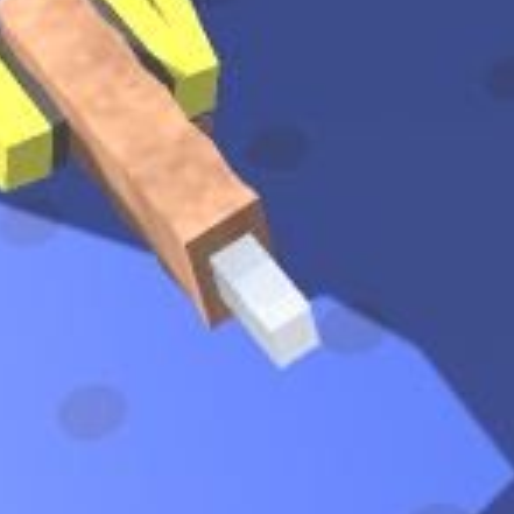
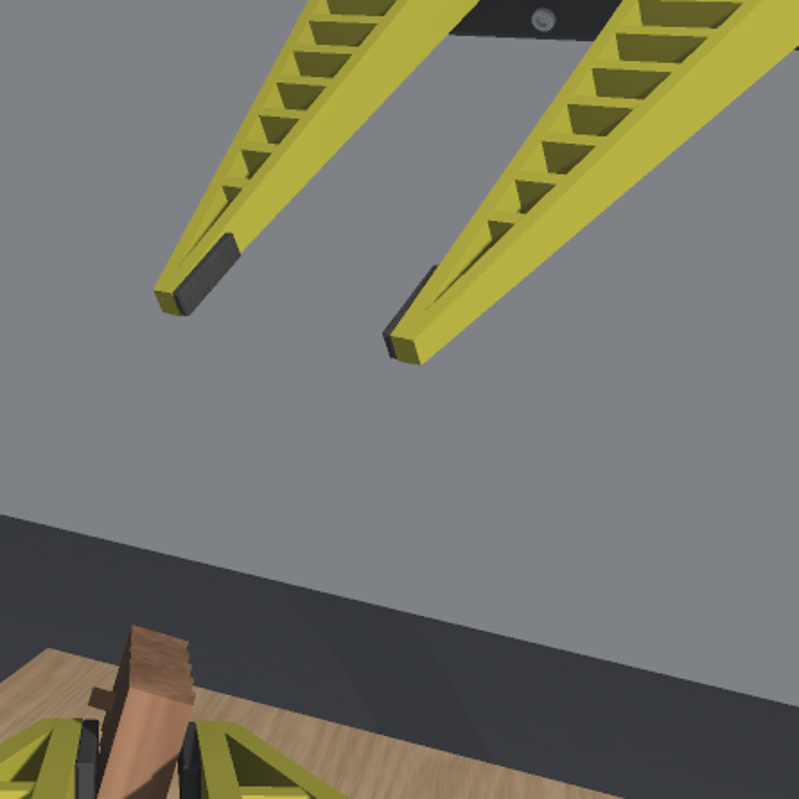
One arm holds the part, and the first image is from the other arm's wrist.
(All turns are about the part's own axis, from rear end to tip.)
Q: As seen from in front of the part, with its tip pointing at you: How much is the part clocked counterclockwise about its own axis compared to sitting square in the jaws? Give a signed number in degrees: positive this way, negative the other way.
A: 15
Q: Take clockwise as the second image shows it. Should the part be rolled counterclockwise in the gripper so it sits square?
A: Yes
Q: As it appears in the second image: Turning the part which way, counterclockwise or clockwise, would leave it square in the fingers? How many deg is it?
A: 15° counterclockwise
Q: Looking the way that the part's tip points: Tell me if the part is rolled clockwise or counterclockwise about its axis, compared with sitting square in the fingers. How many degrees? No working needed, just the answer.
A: 15° clockwise
